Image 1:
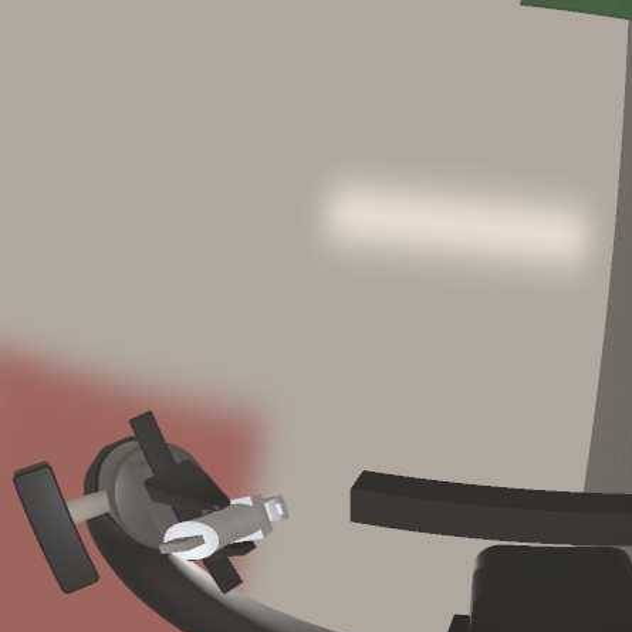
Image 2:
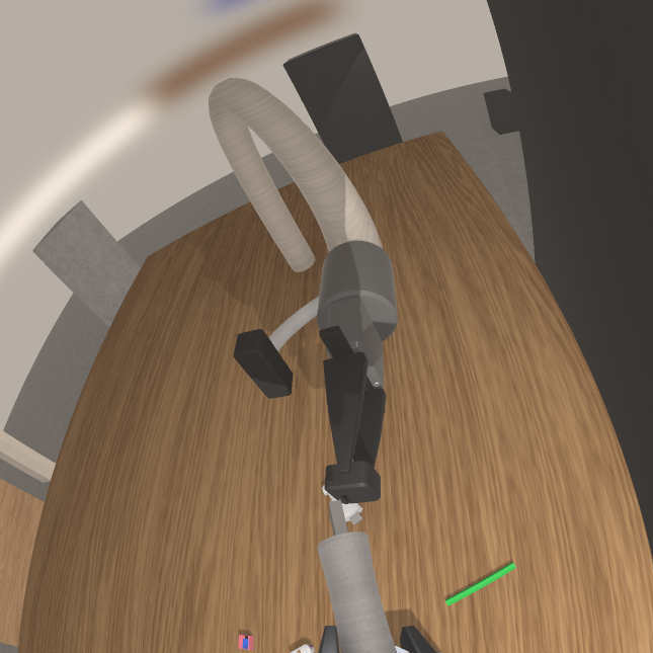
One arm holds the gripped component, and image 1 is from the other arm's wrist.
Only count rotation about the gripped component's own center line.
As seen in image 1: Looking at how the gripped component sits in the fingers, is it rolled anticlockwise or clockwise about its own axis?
clockwise

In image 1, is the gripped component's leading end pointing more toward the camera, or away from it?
toward

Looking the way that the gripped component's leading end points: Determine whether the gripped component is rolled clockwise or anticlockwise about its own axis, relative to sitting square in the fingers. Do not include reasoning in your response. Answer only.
anticlockwise
